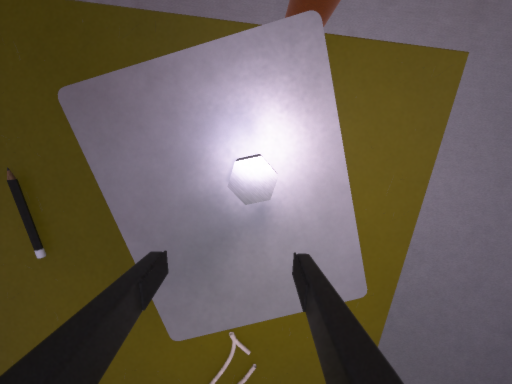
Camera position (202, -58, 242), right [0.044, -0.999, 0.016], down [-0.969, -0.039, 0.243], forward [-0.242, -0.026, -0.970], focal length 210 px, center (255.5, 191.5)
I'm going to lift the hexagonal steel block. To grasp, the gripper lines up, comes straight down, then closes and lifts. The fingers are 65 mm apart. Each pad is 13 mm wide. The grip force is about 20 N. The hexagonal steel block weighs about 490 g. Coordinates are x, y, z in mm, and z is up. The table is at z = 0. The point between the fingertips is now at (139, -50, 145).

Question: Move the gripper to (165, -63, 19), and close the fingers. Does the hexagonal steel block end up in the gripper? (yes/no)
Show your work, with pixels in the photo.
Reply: Open fingertips: (224, 174) and (285, 175)
Their height above the table: 19 mm
Way in: clear.
The fingers overlap it by 15 mm from their tips.
Width at the pads: 49 mm
Once gripped, the pads press on it about 10° from head-on.
Weight: about 490 g
Center of mass: (252, 178), 4 mm horizontally from the middle of where it's gripped
The pads can hold that.
Answer: yes

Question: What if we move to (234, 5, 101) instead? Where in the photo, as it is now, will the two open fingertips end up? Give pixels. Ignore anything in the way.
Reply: (96, 77) and (204, 81)

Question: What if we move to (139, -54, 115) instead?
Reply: (191, 236) and (290, 238)

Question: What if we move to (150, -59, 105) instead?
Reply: (203, 214) and (297, 216)

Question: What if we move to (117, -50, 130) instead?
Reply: (179, 279) and (285, 280)

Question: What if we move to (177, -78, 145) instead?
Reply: (223, 191) and (358, 194)

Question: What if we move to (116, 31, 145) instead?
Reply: (18, 294) and (141, 295)

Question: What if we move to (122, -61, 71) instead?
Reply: (214, 232) and (288, 233)

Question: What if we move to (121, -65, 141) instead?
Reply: (200, 287) and (316, 288)
